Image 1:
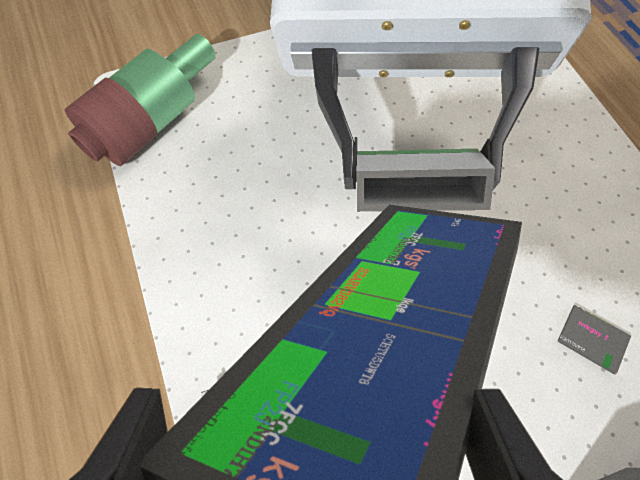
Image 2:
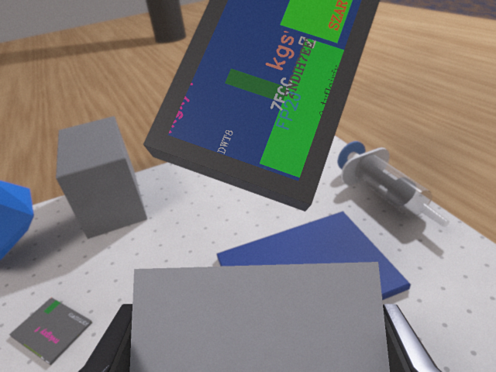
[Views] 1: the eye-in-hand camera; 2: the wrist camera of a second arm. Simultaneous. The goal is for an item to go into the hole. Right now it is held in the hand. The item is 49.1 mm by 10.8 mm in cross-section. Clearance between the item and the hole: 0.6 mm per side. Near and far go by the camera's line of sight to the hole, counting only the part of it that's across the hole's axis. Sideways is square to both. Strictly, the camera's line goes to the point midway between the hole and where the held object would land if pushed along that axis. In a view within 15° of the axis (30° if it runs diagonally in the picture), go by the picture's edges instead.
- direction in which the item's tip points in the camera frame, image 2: [-0.35, 0.91, -0.21]
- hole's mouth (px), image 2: (255, 266)
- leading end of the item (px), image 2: (226, 179)
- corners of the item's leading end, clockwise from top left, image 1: (389, 204), (522, 221), (517, 249), (388, 229)
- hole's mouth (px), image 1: (423, 190)
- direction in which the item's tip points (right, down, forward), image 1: [0.44, -0.40, 0.80]
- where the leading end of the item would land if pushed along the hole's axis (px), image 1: (440, 203)

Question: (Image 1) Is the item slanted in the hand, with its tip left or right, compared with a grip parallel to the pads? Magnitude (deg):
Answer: right, 26 degrees

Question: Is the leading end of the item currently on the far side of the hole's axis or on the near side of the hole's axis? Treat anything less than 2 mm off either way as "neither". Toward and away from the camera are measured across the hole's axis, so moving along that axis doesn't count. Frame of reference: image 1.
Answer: far side

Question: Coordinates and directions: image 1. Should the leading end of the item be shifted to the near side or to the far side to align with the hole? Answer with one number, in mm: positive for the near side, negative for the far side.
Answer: 8.1
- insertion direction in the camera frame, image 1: [0.08, -0.43, 0.90]
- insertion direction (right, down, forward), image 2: [0.03, 0.97, -0.23]

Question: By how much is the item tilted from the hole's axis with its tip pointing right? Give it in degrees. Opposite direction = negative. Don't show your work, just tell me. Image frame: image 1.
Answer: 20

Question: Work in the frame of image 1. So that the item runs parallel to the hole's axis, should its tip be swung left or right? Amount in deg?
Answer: left, 20 degrees
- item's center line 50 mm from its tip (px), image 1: (413, 288)
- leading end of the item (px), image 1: (450, 225)

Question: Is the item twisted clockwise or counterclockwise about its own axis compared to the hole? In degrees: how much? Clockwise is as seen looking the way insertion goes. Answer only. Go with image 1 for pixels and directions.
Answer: 0 degrees
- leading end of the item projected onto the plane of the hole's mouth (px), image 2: (228, 267)
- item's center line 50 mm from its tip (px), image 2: (283, 35)

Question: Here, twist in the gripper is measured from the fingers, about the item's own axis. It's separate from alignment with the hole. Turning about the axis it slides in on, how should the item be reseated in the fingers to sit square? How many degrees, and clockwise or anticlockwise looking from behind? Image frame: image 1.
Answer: 3 degrees clockwise

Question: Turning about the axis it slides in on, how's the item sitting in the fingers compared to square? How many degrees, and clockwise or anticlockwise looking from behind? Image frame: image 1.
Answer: 3 degrees anticlockwise
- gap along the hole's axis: 24.7 mm
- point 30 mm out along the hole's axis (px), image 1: (433, 217)

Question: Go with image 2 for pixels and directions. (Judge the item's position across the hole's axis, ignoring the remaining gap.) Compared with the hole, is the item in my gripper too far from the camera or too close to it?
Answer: It's too far from the camera.

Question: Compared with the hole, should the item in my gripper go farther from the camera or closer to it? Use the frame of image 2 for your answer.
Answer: It should go closer to the camera.
